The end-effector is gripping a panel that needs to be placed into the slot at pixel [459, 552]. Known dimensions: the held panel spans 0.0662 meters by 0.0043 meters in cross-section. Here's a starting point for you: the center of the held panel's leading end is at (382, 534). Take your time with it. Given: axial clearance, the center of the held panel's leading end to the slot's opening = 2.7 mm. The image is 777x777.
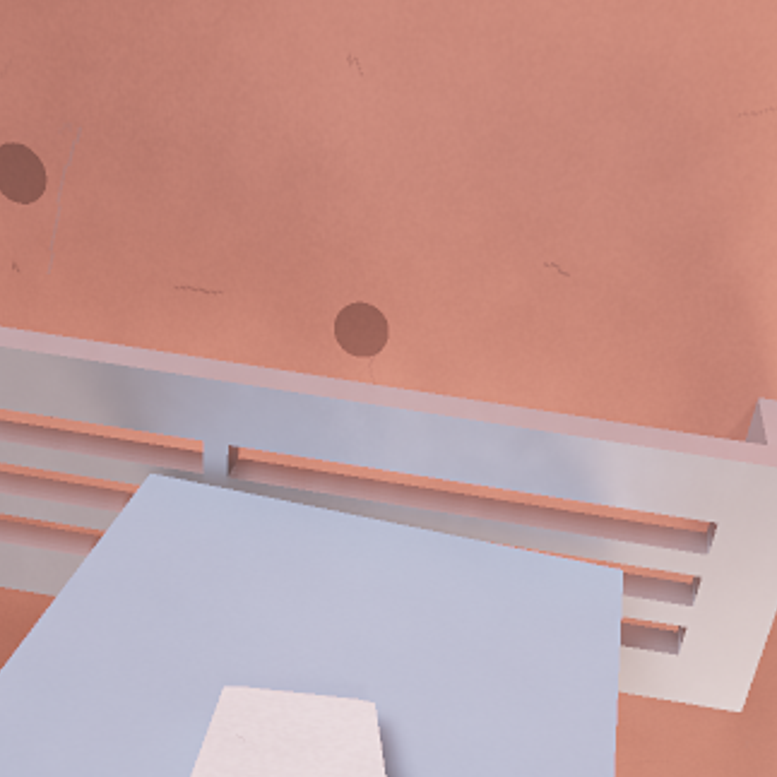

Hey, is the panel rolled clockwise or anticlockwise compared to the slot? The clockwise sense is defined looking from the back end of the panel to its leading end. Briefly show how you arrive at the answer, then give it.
Across its leading end, its midline runs from (150, 486) to (619, 582)
Matched to the slot, that would run from (150, 493) to (621, 575)
So it's rolled about 2° clockwise
So: clockwise
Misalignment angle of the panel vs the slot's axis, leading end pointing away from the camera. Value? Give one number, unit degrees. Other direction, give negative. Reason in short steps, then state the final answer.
Leading end at (382, 534)
30 mm back along its center line: (338, 650)
If it were straight, that would be at (343, 655)
The difference has a component of 3.9 px nearer to the camera
At about 6.84 px/mm, that's 3.9 / 6.84 = 0.6 mm
Its back end leans asin(0.6 / 30) = 1° that way, so its leading end points further from the camera
So: 1
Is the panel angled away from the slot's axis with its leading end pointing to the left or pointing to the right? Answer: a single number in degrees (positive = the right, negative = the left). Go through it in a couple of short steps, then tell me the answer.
Leading end at (382, 534)
30 mm back along its center line: (338, 650)
If it were straight, that would be at (343, 655)
The difference has a component of 5.7 px to the left
At about 8.4 px/mm, that's 5.7 / 8.4 = 0.7 mm
Its back end leans asin(0.7 / 30) = 1° that way, so its leading end points to the right
So: 1
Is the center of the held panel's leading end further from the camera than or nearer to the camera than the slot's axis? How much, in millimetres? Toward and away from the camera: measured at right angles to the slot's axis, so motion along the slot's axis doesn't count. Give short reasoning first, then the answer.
Leading end at (382, 534), slot at (459, 552)
Gap along the axis ≈ 2.7 mm
Pushed straight in, it lands at (385, 524)
Its miss has a component of 7.9 px nearer to the camera
Scale that way ≈ 6.3 px/mm
Offset = 7.9 / 6.3 = 1.3 mm
So: 1.3 mm nearer
